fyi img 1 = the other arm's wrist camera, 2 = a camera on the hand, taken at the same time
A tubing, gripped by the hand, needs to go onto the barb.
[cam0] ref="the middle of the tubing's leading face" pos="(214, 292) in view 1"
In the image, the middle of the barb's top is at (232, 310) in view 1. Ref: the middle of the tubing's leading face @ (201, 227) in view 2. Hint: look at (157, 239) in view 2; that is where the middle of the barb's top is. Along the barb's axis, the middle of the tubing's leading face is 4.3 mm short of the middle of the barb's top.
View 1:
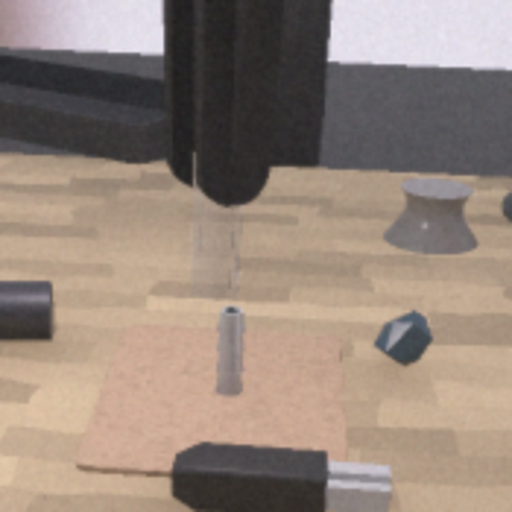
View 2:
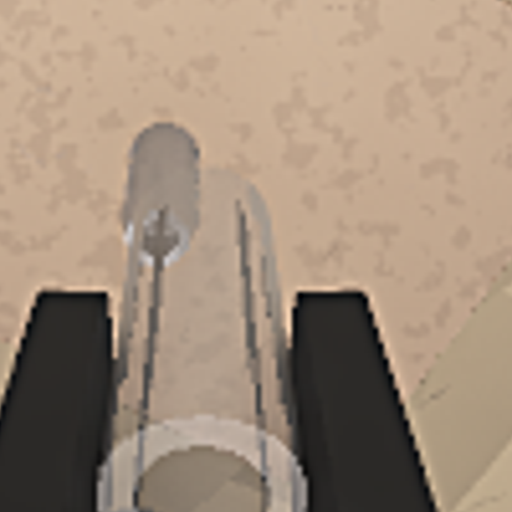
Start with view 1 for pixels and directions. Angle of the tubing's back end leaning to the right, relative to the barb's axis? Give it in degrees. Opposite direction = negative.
0

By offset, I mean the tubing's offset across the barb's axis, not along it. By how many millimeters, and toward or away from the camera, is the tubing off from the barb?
2.3 mm away from the camera.

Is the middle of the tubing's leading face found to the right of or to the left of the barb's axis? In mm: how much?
Left, 4.9 mm

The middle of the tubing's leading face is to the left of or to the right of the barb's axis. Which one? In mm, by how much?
Left, 4.9 mm
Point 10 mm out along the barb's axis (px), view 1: (233, 276)
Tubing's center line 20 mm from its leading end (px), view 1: (217, 222)
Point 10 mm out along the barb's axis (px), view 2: (154, 282)
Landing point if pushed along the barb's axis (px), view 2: (201, 209)
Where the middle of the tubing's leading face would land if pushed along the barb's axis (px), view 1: (214, 306)
